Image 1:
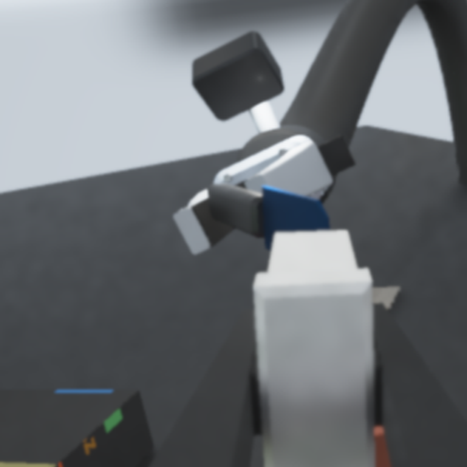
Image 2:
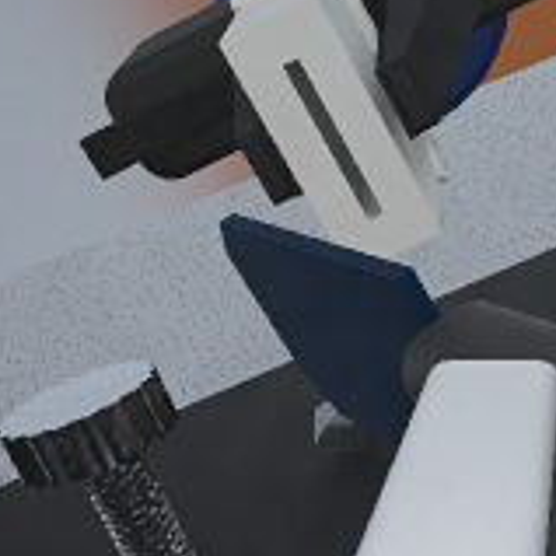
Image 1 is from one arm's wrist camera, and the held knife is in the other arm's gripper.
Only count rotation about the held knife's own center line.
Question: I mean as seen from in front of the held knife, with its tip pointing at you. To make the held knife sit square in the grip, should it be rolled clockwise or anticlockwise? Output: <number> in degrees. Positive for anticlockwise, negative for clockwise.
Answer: 28
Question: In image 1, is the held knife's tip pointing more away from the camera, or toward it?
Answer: Toward
